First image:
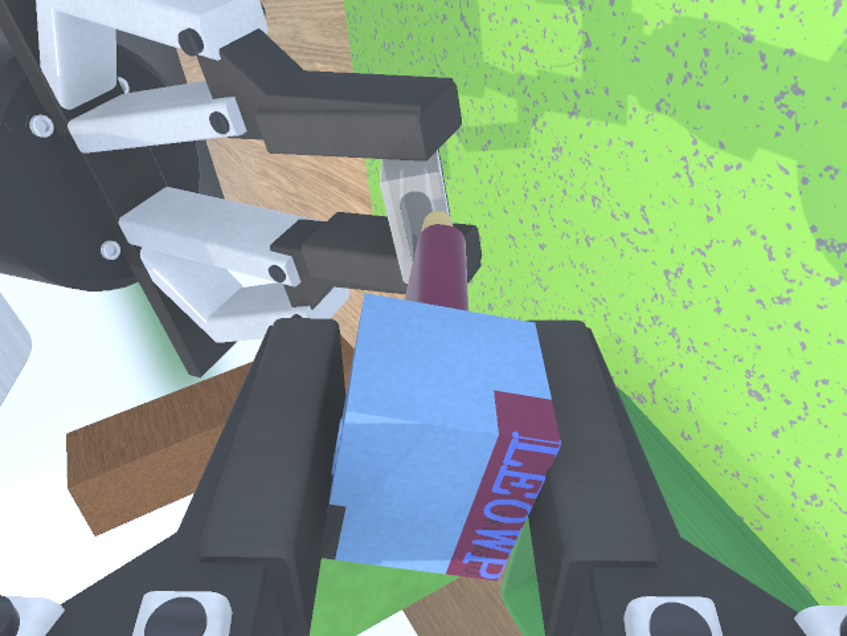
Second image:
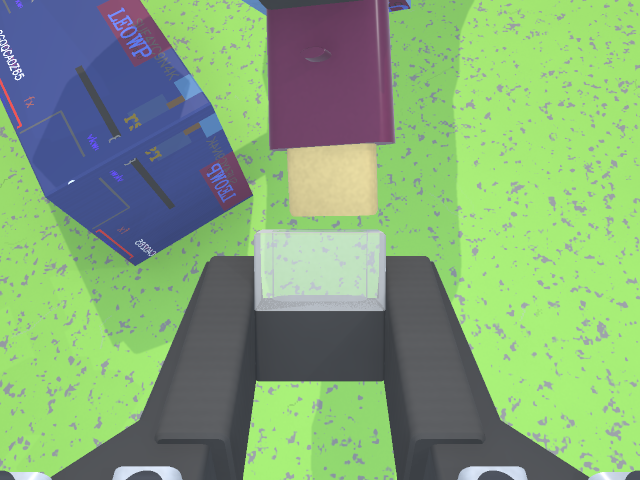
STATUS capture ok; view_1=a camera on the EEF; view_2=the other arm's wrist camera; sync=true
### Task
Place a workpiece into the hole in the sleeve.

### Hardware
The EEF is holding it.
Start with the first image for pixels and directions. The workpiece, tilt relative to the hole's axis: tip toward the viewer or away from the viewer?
away

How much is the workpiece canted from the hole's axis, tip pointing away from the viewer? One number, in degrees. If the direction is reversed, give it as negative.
2
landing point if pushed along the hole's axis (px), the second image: (332, 230)
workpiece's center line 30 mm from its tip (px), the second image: (326, 31)
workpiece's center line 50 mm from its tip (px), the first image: (430, 469)

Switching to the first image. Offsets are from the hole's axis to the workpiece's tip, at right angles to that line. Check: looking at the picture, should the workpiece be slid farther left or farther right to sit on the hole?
Farther left

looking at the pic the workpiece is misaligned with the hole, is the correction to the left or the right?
to the left

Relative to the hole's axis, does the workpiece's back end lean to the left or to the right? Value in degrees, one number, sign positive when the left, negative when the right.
2

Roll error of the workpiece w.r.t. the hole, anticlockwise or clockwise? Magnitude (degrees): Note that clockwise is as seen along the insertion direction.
clockwise, 22°

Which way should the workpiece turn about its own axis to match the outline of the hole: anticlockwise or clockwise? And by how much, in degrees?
anticlockwise, 22°
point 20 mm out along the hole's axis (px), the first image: (424, 298)

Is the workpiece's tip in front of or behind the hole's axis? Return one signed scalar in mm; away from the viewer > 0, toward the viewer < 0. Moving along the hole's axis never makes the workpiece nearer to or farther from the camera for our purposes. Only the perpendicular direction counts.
2

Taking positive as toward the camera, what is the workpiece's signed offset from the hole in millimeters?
-2 mm
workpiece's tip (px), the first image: (431, 249)
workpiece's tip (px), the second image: (332, 215)
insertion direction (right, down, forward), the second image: [0.00, 1.00, 0.08]
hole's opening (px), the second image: (319, 230)
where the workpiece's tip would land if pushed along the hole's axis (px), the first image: (430, 241)
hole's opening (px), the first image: (420, 232)
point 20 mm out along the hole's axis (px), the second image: (319, 109)

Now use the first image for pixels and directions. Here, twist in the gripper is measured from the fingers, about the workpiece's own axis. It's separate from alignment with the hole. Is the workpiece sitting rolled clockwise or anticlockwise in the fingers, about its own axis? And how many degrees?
clockwise, 11°
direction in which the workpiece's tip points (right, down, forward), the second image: [0.04, 0.99, 0.12]
